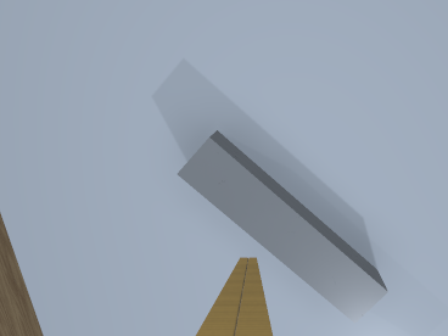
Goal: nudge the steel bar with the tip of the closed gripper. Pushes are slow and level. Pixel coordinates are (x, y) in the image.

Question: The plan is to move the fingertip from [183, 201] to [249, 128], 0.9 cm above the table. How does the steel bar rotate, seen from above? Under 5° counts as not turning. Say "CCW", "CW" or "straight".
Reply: CW
